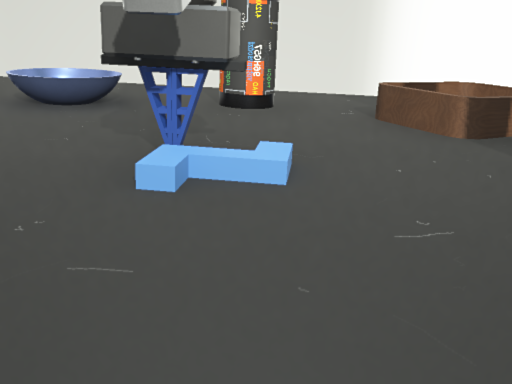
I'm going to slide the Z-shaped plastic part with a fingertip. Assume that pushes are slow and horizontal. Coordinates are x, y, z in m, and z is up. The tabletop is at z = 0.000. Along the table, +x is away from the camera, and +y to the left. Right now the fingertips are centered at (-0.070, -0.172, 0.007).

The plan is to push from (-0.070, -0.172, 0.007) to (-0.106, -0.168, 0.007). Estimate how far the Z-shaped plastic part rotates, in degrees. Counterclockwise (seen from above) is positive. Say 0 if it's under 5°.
17
